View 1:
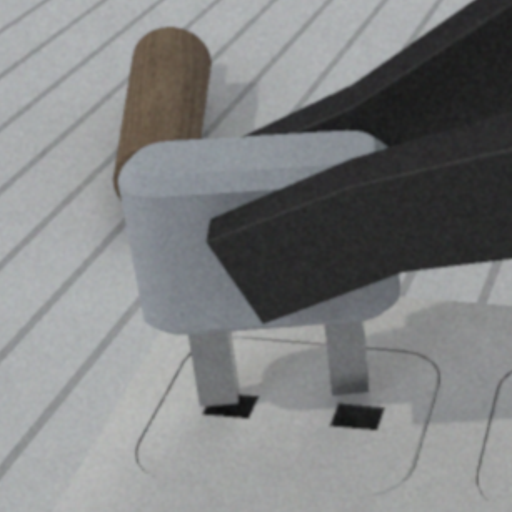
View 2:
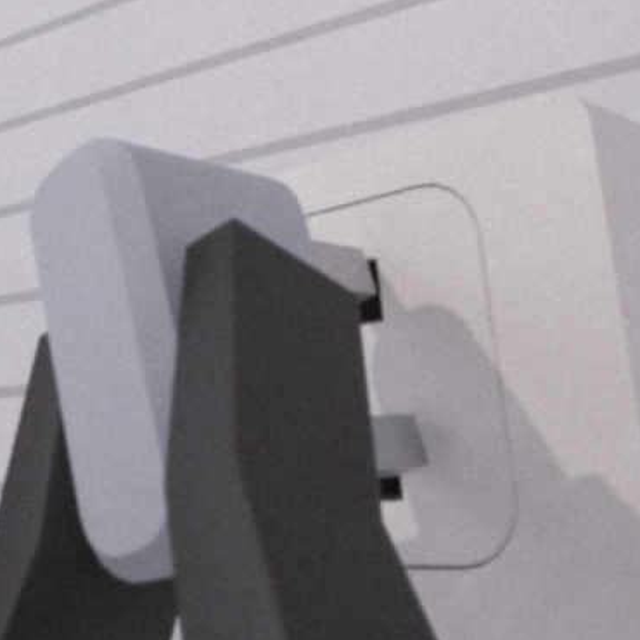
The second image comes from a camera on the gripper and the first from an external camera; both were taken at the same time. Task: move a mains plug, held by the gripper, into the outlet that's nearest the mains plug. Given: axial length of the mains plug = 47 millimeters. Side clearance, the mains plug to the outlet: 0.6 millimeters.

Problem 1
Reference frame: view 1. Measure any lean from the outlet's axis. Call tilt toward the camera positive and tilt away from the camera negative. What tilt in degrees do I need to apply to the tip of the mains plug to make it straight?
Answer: -2°
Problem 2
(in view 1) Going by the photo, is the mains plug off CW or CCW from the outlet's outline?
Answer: It's off 14° CCW.
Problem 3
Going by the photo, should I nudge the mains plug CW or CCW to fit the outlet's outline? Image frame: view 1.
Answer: Nudge it 14° CW.
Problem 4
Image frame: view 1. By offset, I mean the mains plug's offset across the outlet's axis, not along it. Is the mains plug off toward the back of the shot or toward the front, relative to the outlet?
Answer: Toward the back
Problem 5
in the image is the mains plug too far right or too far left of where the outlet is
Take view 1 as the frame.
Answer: too far left
